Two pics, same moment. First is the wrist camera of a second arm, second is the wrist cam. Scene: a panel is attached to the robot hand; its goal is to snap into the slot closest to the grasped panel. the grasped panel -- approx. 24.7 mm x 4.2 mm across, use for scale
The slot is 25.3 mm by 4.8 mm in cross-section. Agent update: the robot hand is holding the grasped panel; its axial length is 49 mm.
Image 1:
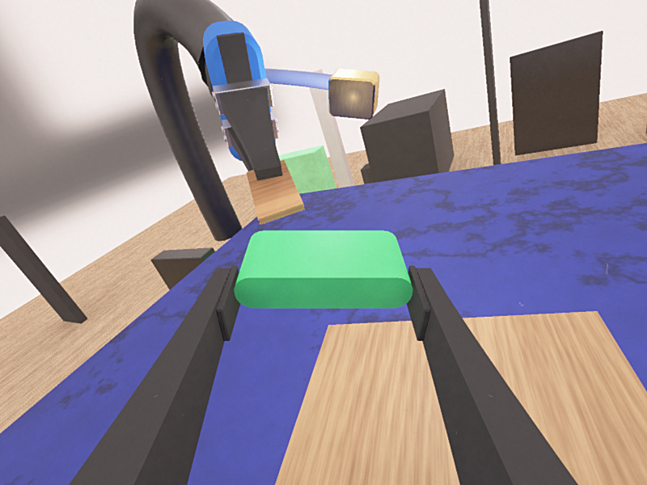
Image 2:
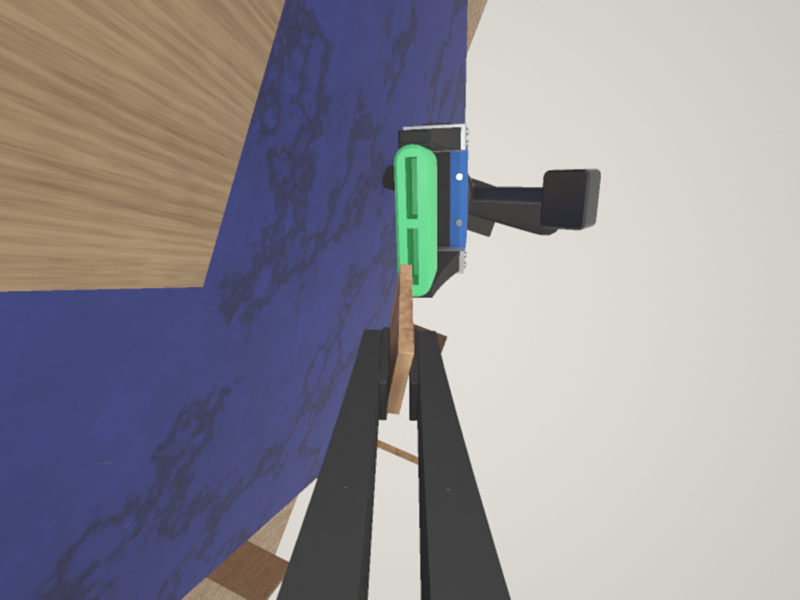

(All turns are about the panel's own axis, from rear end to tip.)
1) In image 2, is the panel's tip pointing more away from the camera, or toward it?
Away
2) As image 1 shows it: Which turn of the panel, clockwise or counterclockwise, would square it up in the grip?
Clockwise
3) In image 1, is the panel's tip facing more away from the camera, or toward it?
Toward
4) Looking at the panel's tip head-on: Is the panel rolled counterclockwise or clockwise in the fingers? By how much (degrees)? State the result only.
Counterclockwise, 8°
